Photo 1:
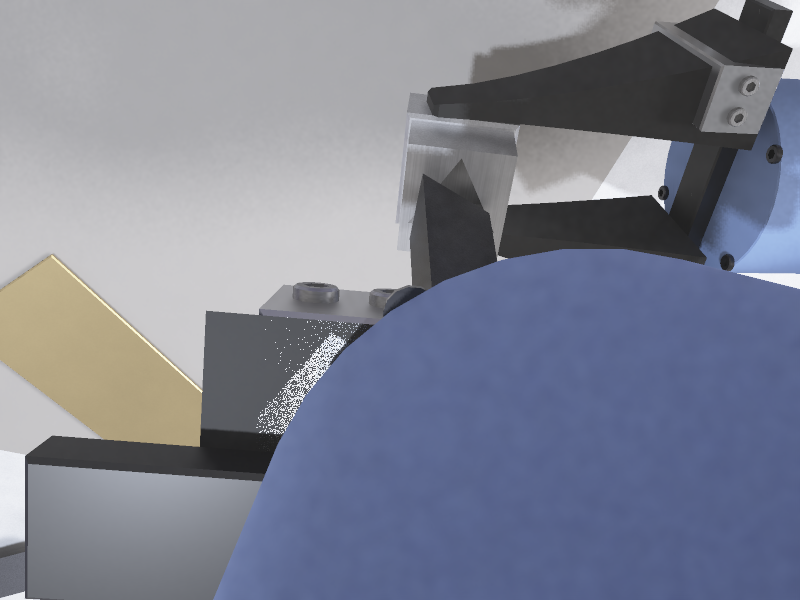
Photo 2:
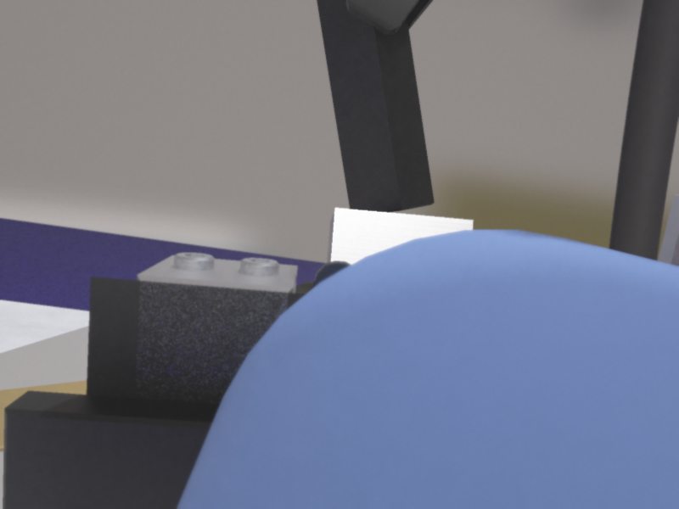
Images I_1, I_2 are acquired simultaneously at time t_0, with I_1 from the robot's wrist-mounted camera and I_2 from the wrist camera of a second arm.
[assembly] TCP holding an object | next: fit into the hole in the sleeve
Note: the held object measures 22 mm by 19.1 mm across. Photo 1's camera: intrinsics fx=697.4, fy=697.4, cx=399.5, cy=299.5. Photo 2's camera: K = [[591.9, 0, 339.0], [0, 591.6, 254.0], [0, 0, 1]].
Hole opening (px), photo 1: [454, 205]
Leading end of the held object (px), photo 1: [440, 208]
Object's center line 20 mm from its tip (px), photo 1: [446, 265]
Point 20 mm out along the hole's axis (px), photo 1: [453, 244]
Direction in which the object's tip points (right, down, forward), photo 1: [-0.03, -0.76, 0.65]
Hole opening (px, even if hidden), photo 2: [395, 221]
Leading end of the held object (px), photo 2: [395, 210]
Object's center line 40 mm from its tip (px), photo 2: [370, 49]
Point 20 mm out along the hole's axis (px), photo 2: [401, 140]
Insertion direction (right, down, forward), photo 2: [-0.08, 0.99, -0.06]
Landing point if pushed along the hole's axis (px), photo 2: [394, 222]
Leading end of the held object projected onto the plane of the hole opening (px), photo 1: [440, 202]

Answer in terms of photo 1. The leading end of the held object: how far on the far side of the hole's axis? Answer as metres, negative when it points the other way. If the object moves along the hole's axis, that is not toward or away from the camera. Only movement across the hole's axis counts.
-0.001

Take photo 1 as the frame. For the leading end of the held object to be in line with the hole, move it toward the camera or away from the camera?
Away

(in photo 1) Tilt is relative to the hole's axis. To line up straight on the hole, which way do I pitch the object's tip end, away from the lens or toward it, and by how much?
Away from the lens, 15°

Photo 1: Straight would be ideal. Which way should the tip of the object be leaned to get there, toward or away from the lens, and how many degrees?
Away from the lens, 15°

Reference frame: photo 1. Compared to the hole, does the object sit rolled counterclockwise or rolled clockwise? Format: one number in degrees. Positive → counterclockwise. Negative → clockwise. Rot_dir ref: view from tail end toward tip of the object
27

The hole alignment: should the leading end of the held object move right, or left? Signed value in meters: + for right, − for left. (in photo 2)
0.000

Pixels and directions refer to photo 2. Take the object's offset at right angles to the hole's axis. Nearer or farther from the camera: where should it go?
nearer

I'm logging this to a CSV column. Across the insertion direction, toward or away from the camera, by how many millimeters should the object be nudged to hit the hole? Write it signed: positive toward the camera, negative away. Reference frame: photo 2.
4
